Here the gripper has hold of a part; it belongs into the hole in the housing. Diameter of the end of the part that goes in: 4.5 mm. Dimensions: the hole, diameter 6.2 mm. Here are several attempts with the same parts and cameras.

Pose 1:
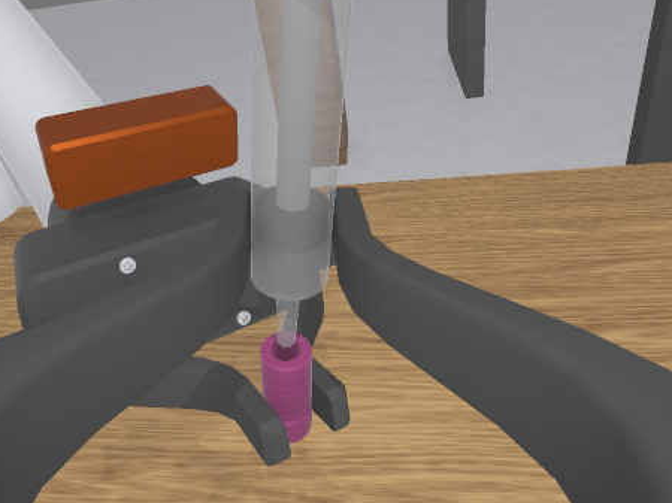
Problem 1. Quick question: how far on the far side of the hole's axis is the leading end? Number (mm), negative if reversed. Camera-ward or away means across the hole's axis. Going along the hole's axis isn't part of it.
-2.2

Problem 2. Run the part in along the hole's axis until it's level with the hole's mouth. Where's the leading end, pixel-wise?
(286, 357)

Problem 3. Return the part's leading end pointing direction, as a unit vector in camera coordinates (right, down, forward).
[-0.03, 0.89, 0.45]

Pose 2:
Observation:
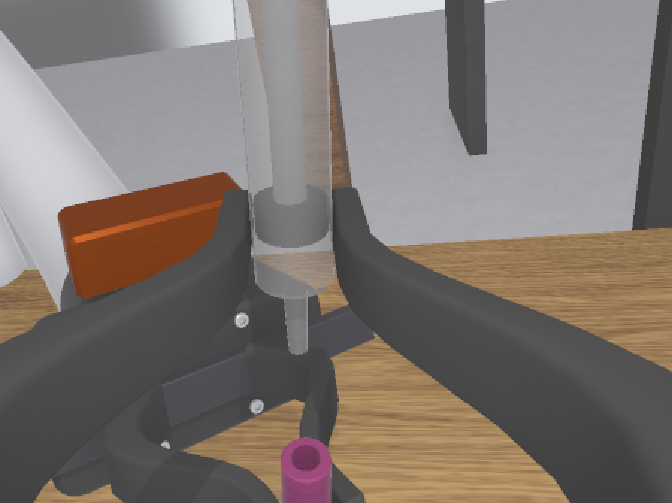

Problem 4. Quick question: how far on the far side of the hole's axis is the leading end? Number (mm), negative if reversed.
1.2

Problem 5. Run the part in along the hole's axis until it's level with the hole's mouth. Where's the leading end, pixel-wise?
(300, 452)

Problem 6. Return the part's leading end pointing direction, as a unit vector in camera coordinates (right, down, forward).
[0.05, 0.93, 0.35]

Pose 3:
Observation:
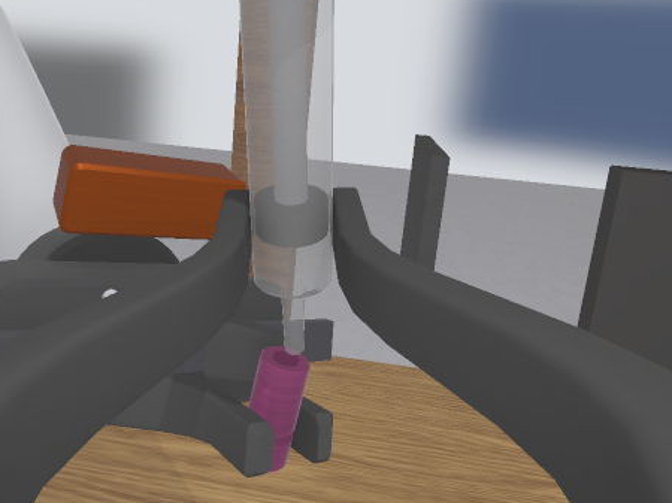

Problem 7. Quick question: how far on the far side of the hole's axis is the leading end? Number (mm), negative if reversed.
-7.9

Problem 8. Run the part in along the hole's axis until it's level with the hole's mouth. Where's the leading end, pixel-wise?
(286, 378)

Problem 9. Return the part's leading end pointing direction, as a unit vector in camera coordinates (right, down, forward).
[0.02, 0.94, 0.35]

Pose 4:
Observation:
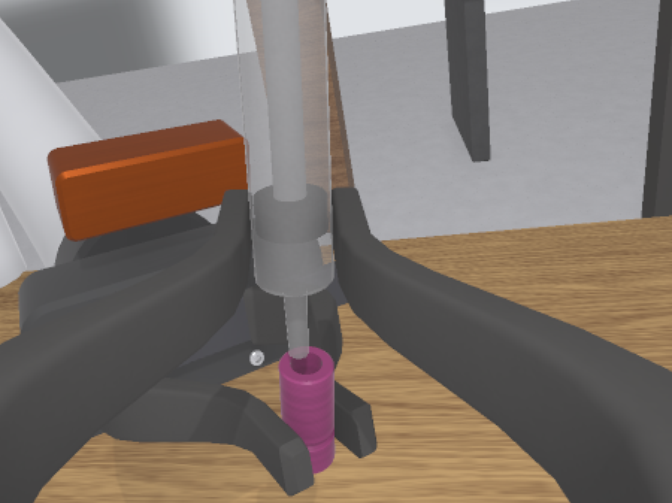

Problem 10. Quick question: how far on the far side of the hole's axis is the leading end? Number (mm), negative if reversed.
-0.4

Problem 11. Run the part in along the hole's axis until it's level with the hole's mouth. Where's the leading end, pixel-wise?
(299, 364)

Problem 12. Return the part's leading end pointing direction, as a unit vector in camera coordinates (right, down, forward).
[0.05, 0.95, 0.29]

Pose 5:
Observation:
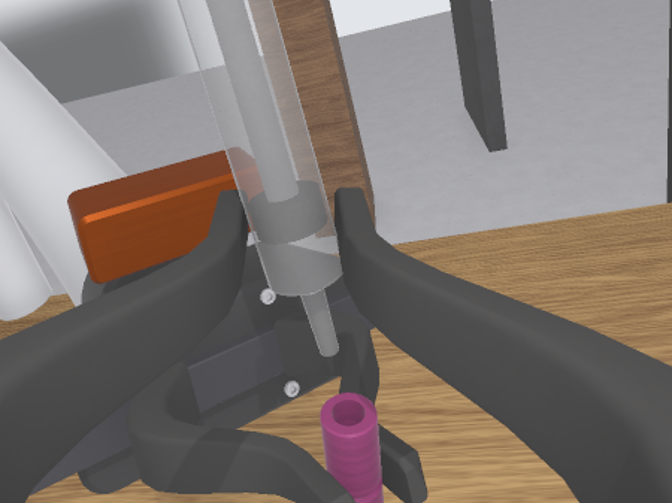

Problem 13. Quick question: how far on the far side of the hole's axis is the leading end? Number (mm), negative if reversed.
4.4

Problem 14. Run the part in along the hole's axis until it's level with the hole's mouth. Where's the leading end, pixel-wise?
(334, 395)

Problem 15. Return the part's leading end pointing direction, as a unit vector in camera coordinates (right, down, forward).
[0.27, 0.93, 0.25]

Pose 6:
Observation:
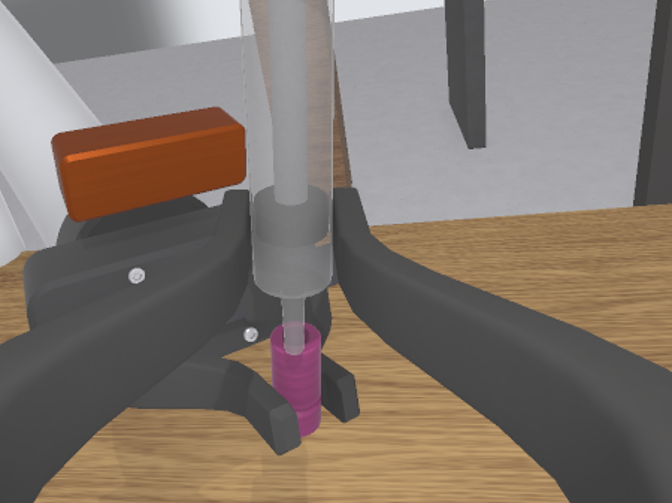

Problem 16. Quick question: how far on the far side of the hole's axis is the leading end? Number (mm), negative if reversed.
-7.5

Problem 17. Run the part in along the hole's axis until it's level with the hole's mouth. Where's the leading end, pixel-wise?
(294, 362)

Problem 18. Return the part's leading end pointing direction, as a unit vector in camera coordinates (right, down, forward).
[0.02, 0.94, 0.35]

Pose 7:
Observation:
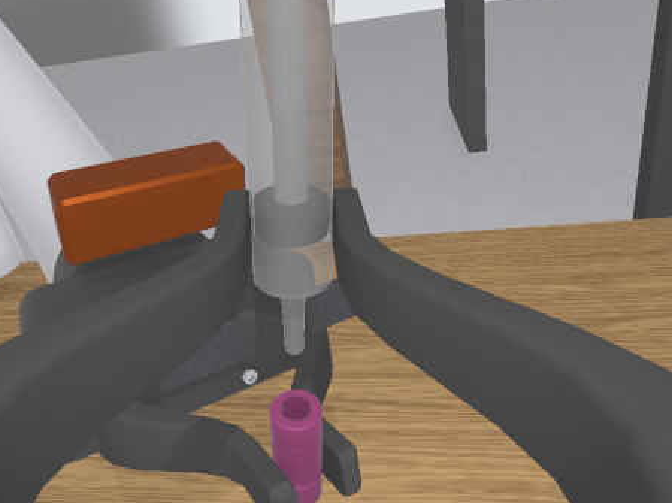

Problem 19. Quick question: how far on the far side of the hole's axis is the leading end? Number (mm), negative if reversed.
0.0

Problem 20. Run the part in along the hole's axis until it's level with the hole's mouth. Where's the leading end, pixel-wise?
(295, 408)

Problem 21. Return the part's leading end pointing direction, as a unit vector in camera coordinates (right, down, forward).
[0.02, 0.94, 0.35]

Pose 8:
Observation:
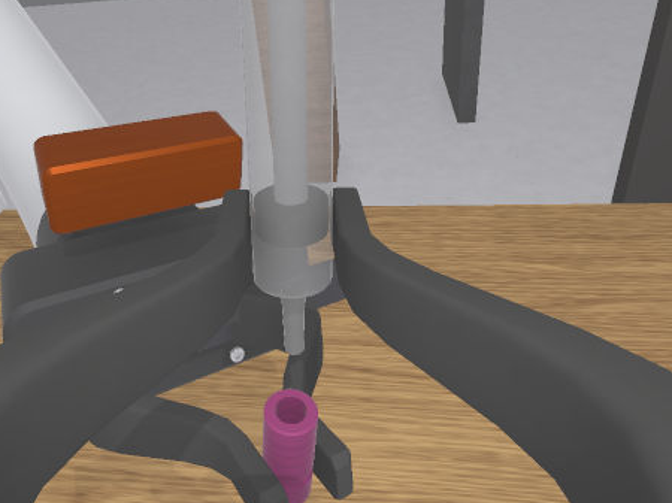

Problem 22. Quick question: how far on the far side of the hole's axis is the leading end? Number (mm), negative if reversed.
4.5

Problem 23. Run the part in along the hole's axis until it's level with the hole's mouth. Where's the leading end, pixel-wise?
(291, 390)

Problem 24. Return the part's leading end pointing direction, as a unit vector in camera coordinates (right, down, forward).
[0.02, 0.94, 0.35]
